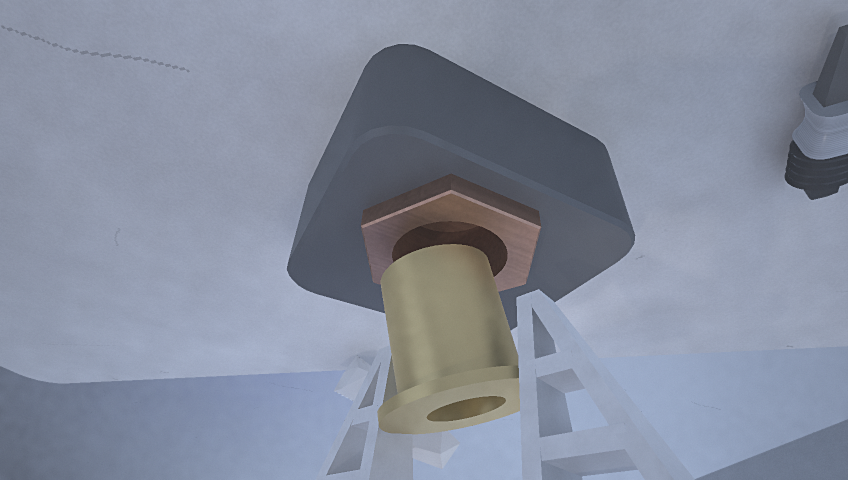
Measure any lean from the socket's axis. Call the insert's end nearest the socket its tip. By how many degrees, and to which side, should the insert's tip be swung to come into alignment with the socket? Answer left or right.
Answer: 12 degrees, right
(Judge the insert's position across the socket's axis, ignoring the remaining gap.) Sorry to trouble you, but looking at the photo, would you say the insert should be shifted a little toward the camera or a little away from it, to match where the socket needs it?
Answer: toward
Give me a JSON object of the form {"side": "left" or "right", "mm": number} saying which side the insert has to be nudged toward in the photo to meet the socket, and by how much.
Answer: {"side": "right", "mm": 3.0}
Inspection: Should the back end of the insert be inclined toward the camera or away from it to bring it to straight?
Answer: The back end should be inclined 4° toward the camera.
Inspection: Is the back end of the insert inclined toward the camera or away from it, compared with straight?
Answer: The back end is inclined 4° away from the camera.
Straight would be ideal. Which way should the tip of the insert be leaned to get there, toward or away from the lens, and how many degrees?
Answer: Away from the lens, 4°
